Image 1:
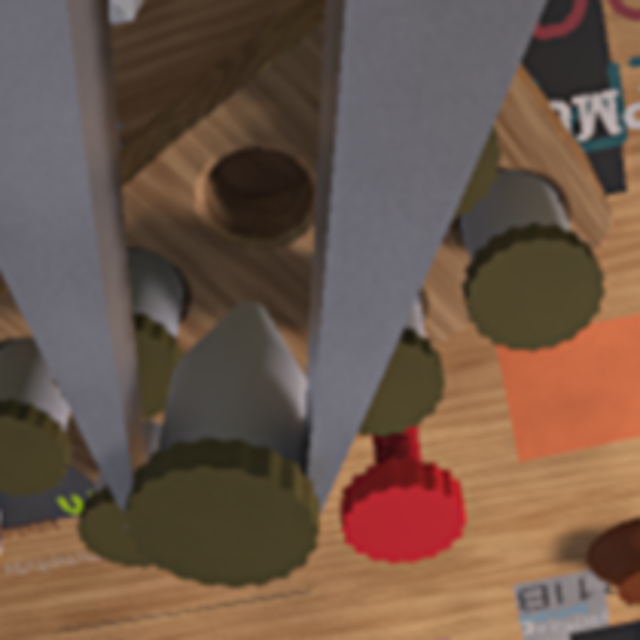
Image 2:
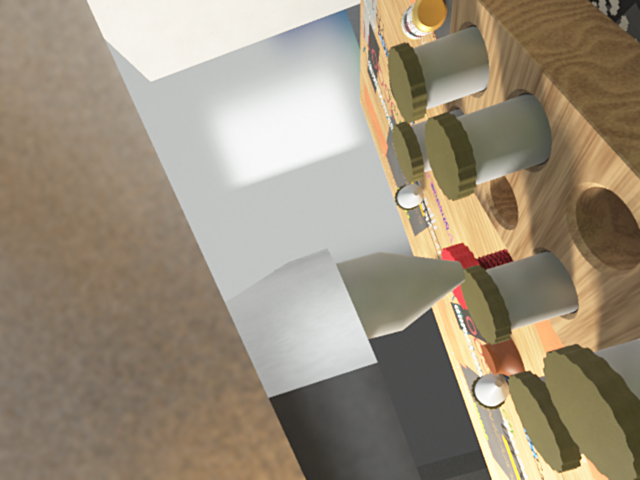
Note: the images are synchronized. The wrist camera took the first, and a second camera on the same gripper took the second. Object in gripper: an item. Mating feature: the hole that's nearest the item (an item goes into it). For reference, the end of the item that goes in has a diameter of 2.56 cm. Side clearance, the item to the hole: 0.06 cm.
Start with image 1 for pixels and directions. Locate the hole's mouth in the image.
(258, 199)
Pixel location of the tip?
(249, 312)
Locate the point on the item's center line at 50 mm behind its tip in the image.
(224, 500)
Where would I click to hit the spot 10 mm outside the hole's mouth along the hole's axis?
(256, 221)
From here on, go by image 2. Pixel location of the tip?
(461, 271)
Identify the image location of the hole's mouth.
(599, 230)
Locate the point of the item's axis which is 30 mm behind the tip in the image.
(368, 295)
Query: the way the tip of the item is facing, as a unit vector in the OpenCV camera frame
[0.96, -0.27, -0.06]
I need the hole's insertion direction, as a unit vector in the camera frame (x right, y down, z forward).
[0.95, -0.31, -0.07]
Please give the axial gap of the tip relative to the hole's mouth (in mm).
42.9 mm
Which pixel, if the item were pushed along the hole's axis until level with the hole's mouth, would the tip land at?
(597, 228)
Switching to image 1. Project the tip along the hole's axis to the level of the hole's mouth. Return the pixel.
(256, 202)
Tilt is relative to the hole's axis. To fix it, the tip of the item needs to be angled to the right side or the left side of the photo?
It needs to be angled to the left side.
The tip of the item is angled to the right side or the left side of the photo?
It is angled to the right side.
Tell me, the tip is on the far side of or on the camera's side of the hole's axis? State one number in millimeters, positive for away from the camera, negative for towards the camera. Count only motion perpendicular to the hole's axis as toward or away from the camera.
1.0
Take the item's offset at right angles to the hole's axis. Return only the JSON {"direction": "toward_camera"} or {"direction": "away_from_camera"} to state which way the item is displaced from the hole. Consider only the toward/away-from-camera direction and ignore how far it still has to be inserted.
{"direction": "away_from_camera"}
